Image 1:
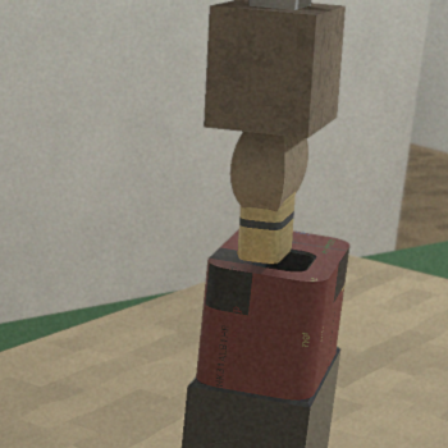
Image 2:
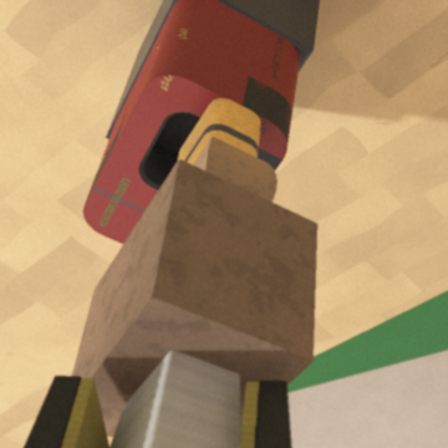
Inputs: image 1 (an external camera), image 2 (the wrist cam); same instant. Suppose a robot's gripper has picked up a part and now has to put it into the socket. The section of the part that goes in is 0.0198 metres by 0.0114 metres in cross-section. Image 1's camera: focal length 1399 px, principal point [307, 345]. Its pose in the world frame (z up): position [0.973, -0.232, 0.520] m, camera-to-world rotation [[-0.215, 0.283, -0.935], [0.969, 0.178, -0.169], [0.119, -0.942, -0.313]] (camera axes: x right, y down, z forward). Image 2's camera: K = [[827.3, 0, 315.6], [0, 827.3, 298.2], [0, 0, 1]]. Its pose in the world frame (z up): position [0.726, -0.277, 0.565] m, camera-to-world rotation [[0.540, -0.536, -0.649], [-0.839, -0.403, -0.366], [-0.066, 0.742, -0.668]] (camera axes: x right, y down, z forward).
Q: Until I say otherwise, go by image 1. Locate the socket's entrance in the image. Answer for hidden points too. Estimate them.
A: [284, 259]

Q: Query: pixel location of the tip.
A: [264, 253]

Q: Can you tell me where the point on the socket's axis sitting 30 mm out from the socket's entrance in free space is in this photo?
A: [297, 151]

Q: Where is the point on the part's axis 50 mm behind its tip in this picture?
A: [276, 63]

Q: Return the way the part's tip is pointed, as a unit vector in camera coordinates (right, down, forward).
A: [-0.07, 0.95, 0.30]

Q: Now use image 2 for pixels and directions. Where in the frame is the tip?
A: [219, 136]

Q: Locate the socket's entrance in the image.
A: [184, 158]

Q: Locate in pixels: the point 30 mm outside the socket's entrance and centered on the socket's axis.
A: [158, 253]

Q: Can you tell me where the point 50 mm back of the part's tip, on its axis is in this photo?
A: [190, 321]

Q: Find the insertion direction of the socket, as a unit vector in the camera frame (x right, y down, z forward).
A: [0.07, -0.74, 0.67]

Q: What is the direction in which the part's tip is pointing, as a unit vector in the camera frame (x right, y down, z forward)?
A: [0.02, -0.76, 0.65]

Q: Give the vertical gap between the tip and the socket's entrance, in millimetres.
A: 3.9 mm

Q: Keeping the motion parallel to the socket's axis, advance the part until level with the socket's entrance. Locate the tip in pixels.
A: [222, 125]

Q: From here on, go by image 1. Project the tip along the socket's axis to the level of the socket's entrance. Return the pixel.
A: [263, 268]

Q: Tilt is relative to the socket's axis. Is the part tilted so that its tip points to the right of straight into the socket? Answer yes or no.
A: yes

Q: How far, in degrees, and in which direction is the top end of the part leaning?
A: 3° to the left

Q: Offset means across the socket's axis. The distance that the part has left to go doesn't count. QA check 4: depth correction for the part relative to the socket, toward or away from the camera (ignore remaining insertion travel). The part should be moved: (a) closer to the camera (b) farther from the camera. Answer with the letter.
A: b

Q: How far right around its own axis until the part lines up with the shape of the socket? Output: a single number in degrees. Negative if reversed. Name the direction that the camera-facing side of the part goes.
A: 2

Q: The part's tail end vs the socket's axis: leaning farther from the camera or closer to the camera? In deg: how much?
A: farther, 1°
